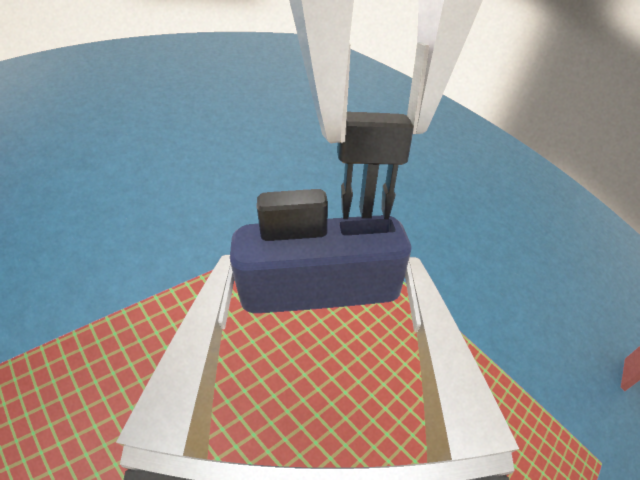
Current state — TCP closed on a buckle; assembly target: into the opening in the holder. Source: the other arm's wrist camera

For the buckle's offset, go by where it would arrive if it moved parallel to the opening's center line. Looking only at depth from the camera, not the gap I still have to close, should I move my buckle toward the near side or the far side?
Toward the near side.

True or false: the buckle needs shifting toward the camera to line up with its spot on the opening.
True

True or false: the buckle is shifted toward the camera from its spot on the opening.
False

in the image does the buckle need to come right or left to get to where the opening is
right

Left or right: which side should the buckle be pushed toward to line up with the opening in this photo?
right

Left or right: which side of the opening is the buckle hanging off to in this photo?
left

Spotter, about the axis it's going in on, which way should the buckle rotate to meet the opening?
Counterclockwise

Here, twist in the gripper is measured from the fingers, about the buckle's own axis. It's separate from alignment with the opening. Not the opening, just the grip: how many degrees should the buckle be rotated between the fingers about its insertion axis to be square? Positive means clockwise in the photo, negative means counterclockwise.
-17°
